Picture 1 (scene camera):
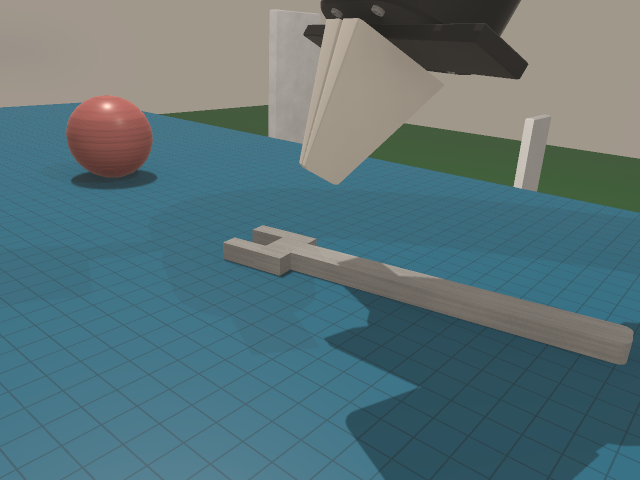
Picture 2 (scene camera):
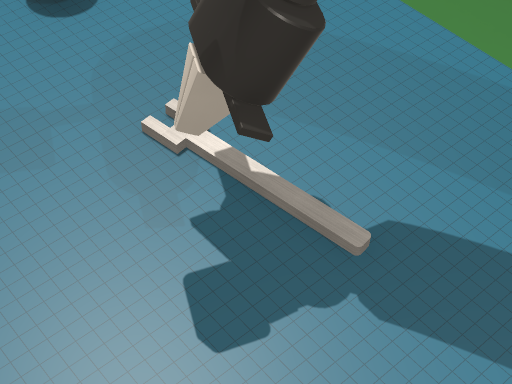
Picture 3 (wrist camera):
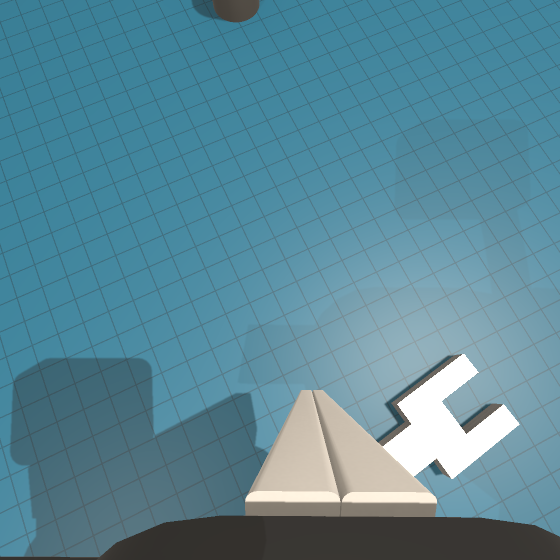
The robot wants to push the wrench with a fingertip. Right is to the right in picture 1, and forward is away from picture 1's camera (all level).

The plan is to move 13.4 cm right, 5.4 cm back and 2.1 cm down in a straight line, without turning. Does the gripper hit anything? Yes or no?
No
